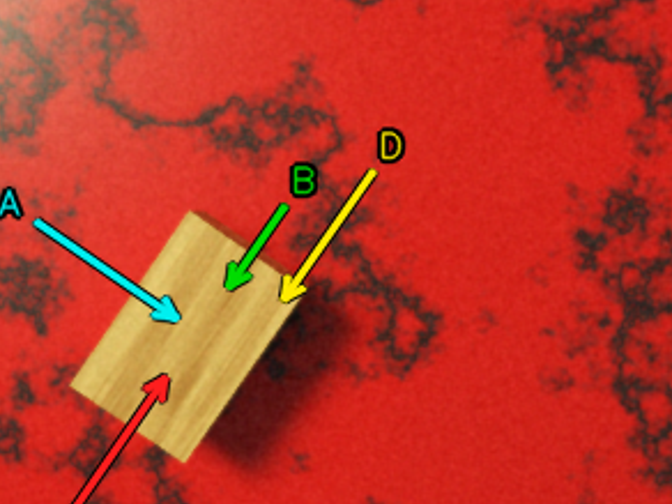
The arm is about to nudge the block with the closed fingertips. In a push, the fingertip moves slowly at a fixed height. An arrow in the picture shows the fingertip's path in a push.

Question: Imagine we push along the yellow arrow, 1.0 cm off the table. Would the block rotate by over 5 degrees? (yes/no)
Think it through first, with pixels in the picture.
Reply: The push goes from [372, 172] to [284, 298].
In the picture, it goes mostly down.
The center of mass is at [194, 332].
The push's line passes right of the center of mass.
Pushing down, right of the center of mass, turns it clockwise.
Answer: yes
